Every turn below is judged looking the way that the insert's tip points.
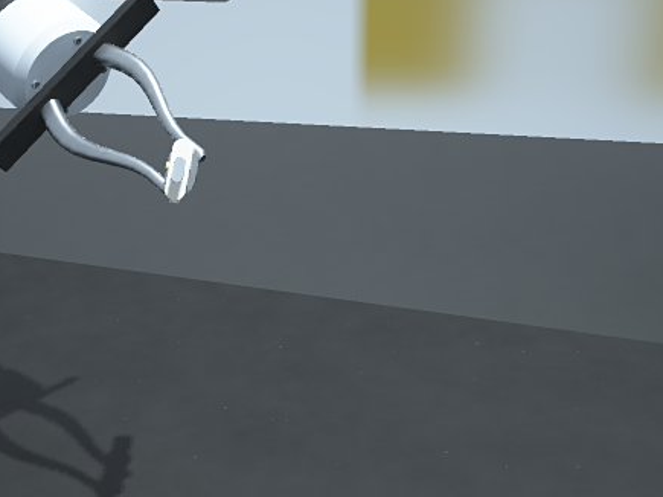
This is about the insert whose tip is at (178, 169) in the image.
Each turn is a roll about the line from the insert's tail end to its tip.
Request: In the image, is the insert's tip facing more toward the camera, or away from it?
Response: Toward
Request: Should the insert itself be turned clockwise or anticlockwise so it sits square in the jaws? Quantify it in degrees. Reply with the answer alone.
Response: Anticlockwise, 31°
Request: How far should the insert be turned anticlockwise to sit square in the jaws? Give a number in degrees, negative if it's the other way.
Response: 31
